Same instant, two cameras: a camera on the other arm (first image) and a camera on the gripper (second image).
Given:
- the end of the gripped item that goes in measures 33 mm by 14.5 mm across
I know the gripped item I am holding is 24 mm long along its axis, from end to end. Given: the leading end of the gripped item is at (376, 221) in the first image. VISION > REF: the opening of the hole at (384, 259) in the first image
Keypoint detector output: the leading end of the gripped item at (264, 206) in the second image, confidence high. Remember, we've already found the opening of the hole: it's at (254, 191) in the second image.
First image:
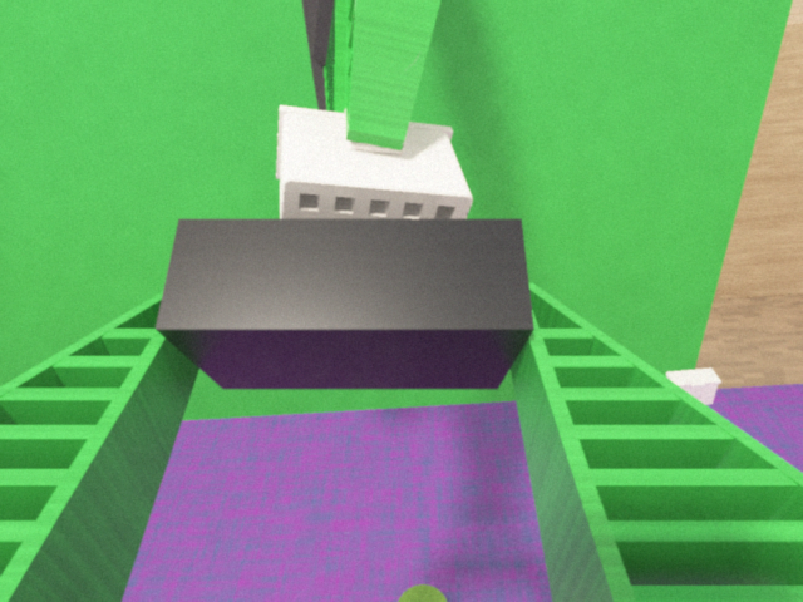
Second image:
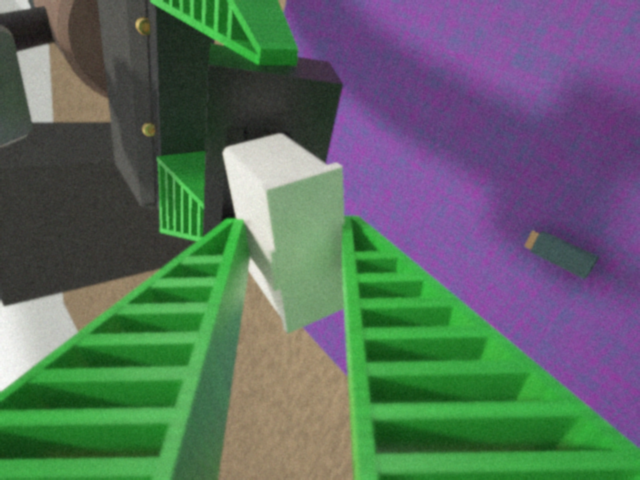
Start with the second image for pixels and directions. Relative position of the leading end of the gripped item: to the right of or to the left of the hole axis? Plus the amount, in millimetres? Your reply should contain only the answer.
2.2 mm right
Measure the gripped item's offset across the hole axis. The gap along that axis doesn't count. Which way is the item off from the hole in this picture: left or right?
right
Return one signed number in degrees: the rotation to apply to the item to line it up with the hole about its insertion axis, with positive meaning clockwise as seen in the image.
13
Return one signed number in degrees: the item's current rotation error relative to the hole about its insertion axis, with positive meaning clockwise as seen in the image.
-13
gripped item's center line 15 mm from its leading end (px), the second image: (292, 235)
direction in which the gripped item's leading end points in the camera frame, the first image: [0.15, 0.72, -0.68]
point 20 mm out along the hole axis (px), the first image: (385, 164)
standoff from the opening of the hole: 8.8 mm
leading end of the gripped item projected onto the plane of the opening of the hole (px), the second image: (262, 186)
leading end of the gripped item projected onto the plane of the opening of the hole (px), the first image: (374, 265)
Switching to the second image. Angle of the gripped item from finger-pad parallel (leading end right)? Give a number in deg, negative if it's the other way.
-29
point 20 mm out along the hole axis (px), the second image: (258, 239)
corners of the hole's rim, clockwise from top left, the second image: (227, 125), (293, 132), (275, 244), (220, 242)
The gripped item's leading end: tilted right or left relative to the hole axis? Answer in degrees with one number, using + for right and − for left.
-19
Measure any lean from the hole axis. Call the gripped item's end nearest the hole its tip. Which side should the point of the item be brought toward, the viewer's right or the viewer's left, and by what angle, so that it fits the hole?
The viewer's right, 19°
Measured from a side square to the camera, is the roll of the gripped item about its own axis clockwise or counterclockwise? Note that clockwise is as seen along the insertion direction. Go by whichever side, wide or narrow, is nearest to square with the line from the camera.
clockwise
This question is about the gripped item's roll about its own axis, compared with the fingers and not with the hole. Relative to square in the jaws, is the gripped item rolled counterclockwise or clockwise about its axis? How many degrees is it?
2° counterclockwise
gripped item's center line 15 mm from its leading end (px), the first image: (367, 174)
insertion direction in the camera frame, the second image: [-0.17, -0.61, 0.77]
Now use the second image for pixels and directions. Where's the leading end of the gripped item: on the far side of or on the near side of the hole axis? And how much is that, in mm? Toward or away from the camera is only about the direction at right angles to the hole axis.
1.2 mm to the near side
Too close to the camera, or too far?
Too close.
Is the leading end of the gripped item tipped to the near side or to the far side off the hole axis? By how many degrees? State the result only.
5° to the far side
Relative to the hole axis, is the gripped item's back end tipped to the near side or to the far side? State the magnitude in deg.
5° to the near side
